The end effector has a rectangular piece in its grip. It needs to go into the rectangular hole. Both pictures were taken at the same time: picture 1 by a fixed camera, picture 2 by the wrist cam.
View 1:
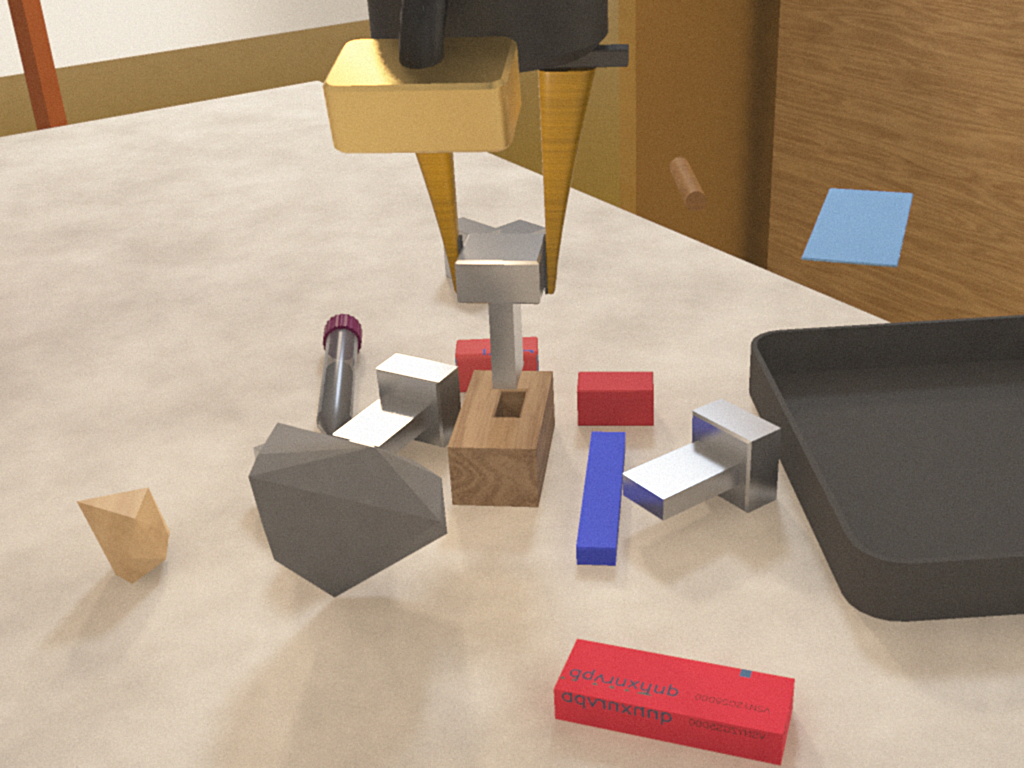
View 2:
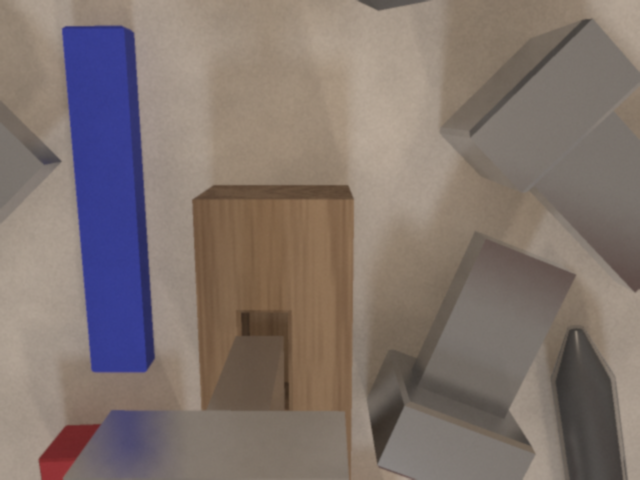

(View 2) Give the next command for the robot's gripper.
It's lined up and straight, so guide it straight in.
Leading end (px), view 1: (508, 376)
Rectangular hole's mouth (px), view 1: (510, 402)
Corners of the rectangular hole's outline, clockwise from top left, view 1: (501, 389), (526, 389), (519, 416), (493, 416)
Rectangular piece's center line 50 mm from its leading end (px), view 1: (503, 261)
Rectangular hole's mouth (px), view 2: (265, 364)
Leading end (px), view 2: (260, 388)
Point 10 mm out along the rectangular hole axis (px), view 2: (260, 383)
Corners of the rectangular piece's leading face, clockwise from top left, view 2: (235, 335), (283, 335), (284, 438), (239, 438)
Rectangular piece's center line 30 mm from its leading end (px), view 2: (240, 474)
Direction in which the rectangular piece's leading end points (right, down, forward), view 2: [0.01, -0.21, 0.98]
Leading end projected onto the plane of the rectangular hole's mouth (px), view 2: (265, 364)
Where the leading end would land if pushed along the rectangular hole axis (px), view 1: (509, 402)
